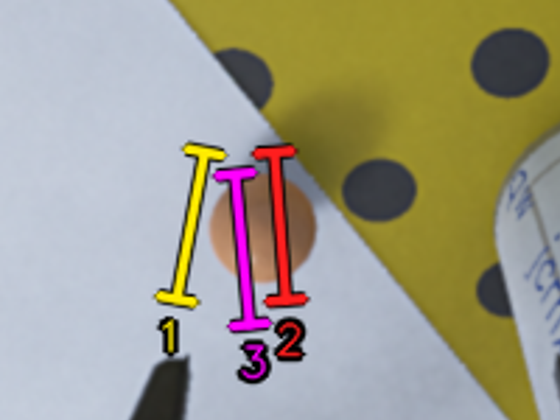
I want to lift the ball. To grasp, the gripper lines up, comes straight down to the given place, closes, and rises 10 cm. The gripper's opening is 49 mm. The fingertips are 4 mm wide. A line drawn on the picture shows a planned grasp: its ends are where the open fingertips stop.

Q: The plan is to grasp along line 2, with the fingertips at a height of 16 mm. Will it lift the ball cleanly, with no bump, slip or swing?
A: Yes
